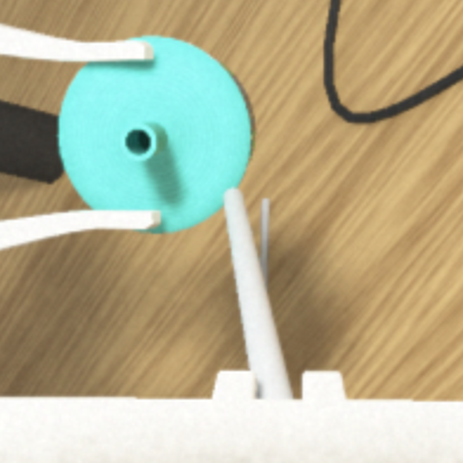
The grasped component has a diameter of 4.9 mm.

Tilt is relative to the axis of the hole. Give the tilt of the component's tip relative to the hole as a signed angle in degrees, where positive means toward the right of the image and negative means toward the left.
-4°
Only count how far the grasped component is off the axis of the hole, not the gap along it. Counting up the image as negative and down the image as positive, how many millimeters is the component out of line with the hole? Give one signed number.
+12 mm
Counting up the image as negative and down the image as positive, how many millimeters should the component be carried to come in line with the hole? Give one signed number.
-12 mm
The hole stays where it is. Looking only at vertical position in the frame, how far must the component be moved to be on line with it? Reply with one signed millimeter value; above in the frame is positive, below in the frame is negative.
+12 mm
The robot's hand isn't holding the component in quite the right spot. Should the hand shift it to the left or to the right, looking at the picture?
It should shift it to the left.
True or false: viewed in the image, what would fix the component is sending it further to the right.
False
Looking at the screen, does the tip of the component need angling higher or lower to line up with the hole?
Lower
